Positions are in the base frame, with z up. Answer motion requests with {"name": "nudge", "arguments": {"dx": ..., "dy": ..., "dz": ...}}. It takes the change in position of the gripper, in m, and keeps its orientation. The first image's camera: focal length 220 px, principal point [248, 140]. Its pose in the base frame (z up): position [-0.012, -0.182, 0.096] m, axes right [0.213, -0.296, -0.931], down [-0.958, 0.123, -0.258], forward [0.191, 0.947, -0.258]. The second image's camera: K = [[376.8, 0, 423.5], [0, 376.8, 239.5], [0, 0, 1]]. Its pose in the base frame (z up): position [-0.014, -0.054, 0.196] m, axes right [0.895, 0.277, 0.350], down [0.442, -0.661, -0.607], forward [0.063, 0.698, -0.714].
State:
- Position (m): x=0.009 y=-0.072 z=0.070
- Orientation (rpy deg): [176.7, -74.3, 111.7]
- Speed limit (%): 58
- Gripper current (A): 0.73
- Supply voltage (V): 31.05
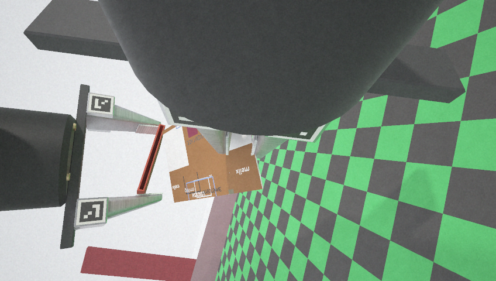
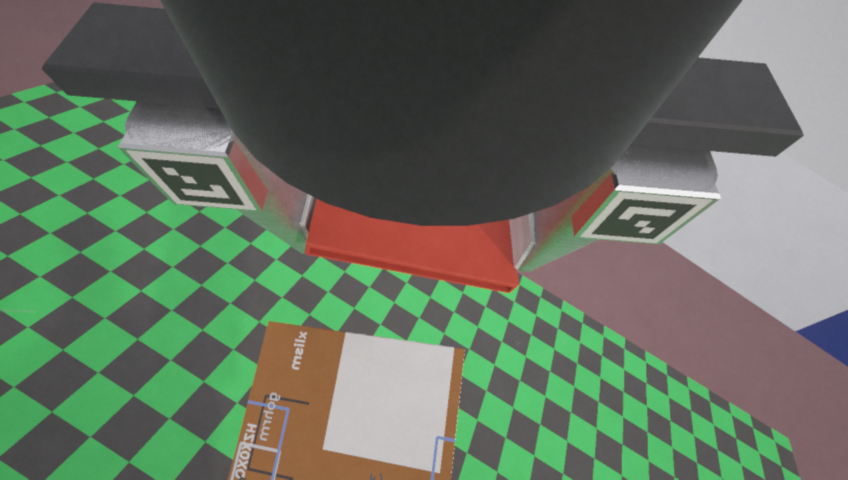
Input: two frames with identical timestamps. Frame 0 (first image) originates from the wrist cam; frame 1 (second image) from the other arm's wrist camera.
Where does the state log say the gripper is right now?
x=0.009 y=-0.072 z=0.070
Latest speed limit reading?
58%
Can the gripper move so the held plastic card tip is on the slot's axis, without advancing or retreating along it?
{"name": "nudge", "arguments": {"dx": 0.010, "dy": 0.002, "dz": 0.014}}
